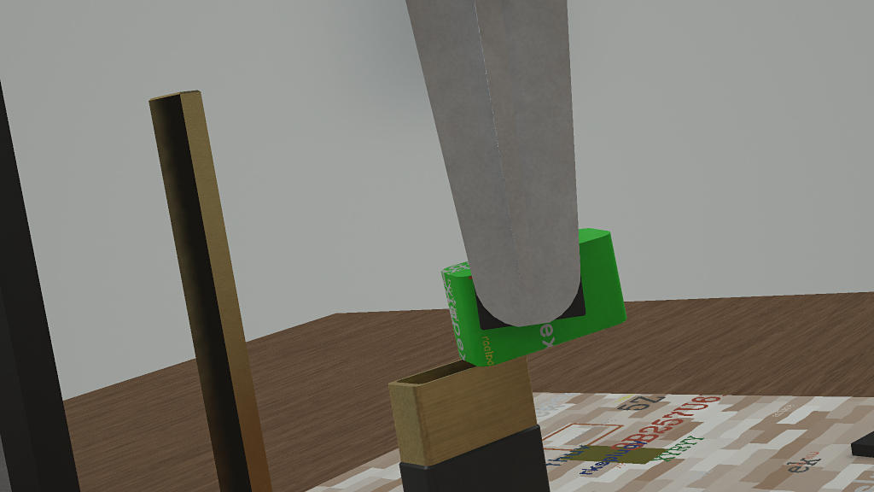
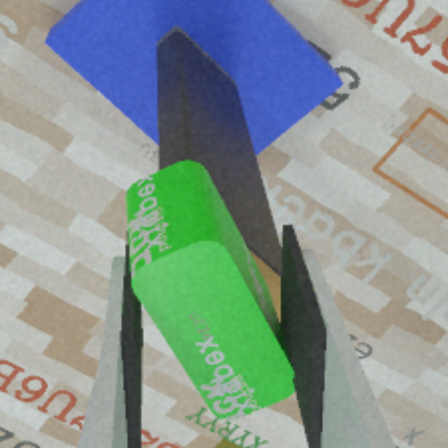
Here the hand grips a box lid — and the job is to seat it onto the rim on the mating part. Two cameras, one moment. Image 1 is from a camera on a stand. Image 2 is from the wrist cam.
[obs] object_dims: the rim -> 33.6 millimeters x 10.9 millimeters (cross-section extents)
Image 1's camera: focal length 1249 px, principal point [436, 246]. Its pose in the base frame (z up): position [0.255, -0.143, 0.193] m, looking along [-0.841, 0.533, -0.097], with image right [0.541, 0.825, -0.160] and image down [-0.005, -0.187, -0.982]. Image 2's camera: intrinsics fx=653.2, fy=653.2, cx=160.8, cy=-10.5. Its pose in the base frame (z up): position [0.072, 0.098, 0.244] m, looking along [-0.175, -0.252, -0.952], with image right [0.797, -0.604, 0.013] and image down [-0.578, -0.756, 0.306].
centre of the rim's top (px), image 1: [458, 366]
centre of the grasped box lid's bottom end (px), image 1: [544, 338]
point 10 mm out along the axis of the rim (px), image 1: [451, 322]
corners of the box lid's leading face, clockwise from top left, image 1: [454, 357], [600, 310], [633, 319], [482, 369]
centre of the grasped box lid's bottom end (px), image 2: [199, 244]
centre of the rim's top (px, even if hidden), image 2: [236, 319]
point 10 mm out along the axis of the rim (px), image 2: [242, 360]
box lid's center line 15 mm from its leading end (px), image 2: [213, 308]
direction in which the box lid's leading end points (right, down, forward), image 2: [-0.10, -0.35, 0.93]
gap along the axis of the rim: 1.9 mm
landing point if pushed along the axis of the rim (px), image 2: [199, 238]
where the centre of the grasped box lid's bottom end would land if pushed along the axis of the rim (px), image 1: [545, 346]

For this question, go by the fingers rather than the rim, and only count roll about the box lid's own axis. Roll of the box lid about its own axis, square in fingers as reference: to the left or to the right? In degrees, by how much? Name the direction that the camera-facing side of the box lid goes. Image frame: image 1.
22.8 degrees right

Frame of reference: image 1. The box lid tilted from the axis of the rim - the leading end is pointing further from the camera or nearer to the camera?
further

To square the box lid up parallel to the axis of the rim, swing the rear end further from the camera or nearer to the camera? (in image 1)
further

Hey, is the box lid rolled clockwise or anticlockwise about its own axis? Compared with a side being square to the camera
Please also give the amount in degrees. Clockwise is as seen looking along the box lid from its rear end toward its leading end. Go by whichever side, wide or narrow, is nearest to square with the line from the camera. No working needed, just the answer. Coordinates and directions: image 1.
23.7 degrees anticlockwise

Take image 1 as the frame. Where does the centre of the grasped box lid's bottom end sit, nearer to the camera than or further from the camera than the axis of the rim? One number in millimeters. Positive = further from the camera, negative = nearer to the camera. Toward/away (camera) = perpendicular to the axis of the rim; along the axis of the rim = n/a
+7.0

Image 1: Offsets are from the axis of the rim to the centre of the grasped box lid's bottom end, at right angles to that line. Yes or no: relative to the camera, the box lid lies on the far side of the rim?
Yes

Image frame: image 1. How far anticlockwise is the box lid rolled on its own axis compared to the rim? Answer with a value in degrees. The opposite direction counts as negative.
-19.0

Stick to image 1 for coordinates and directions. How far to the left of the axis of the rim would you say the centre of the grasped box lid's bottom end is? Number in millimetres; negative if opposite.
-20.1

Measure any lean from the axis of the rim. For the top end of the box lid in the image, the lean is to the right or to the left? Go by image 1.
left

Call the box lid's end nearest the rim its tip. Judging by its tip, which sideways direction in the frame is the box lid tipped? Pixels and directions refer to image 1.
Right
